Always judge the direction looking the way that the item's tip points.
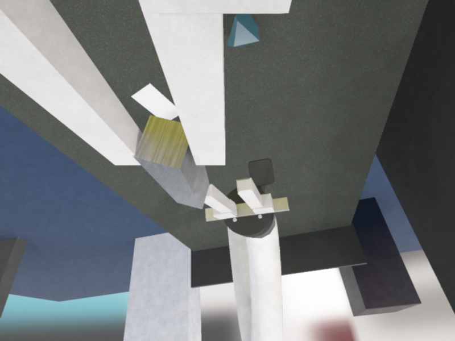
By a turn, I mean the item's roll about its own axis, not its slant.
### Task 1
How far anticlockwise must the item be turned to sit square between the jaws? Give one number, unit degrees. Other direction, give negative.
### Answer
+15
